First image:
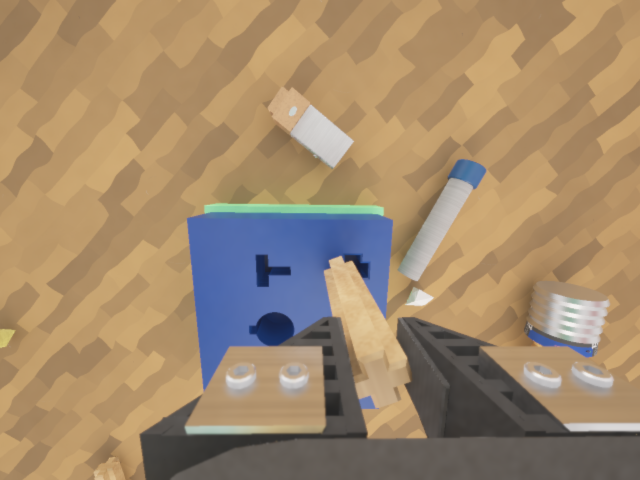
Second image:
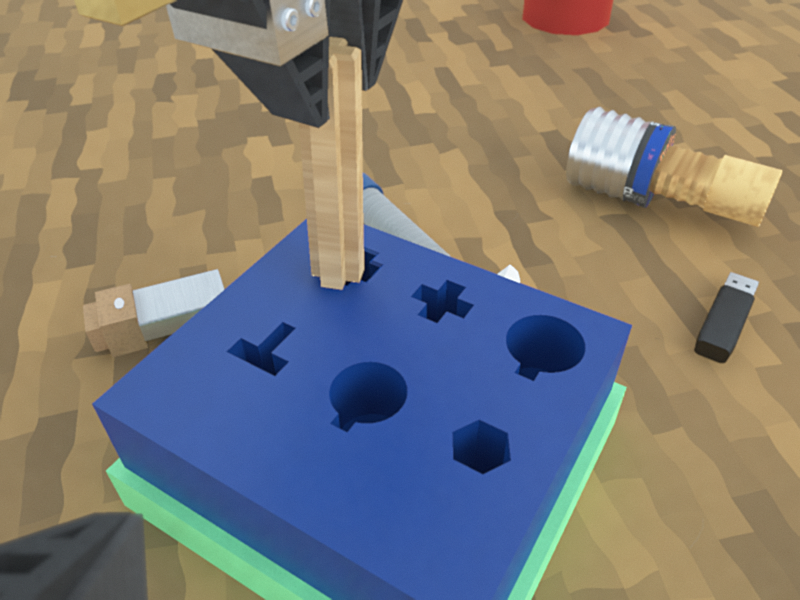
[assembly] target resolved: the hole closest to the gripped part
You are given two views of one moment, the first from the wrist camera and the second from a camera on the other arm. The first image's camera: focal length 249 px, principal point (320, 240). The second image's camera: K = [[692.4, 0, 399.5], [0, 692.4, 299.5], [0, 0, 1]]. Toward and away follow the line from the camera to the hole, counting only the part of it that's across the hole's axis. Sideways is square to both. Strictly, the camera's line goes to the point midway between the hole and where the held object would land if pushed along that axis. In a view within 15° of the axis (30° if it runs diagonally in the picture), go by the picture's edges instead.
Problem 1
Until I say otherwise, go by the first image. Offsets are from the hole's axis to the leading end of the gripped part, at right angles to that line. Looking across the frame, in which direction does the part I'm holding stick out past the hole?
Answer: To the left.
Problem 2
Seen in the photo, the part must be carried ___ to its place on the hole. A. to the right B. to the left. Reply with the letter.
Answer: A
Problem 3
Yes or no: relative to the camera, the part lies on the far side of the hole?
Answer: No
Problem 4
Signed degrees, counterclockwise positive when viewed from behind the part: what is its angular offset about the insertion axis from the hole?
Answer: +21
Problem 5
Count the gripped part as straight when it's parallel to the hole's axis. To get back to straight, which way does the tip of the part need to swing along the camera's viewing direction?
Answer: Away from the camera
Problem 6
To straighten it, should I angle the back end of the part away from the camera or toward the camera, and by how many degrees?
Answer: Toward the camera, 2 degrees
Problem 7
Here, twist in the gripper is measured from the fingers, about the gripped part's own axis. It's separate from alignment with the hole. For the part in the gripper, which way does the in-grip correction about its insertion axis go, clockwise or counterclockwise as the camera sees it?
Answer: clockwise
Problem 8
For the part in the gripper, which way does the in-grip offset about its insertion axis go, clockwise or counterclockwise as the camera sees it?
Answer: counterclockwise
